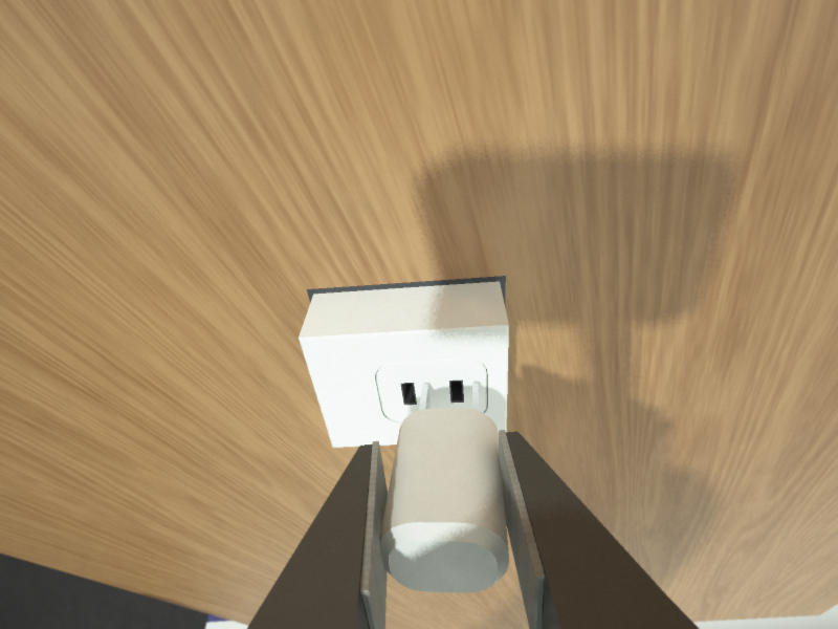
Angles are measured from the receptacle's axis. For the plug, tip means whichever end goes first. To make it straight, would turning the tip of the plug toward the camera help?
Yes
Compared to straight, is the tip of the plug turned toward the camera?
No
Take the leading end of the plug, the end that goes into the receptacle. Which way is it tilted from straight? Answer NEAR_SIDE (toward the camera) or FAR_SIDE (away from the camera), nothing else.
FAR_SIDE
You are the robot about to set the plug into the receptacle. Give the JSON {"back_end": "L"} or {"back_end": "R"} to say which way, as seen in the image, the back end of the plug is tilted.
{"back_end": "L"}
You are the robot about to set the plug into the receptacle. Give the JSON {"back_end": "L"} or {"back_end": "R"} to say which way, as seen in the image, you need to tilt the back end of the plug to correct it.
{"back_end": "R"}
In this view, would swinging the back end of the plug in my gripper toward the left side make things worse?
Yes
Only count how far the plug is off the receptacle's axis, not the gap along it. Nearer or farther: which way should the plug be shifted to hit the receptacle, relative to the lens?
Farther
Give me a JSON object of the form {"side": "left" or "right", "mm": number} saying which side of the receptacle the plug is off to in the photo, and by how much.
{"side": "right", "mm": 4.7}
